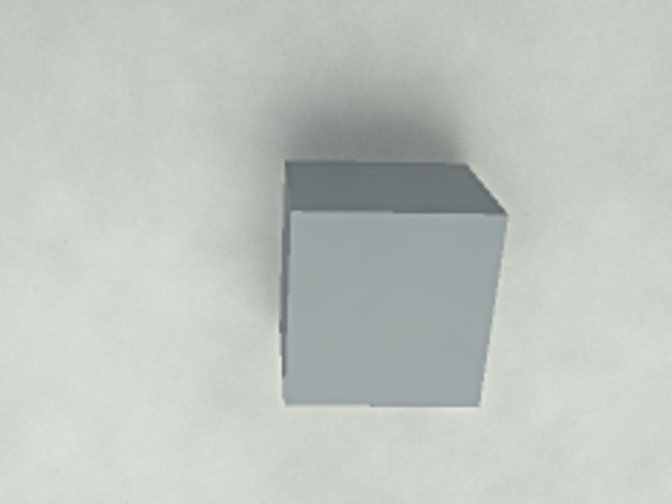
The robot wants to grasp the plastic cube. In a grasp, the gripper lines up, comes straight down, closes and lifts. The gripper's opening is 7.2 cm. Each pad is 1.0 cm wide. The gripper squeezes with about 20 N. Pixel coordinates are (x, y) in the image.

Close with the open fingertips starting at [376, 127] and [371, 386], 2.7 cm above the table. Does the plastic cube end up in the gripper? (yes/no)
yes
